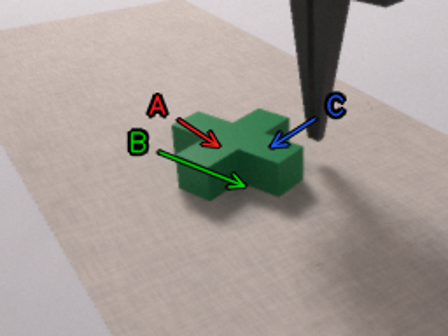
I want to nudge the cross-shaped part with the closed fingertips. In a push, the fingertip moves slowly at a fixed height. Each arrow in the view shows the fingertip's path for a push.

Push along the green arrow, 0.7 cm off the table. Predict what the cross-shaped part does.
It slides, and turns counterclockwise by about 50° (seen from above).

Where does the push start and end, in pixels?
From (159, 152) to (243, 185)
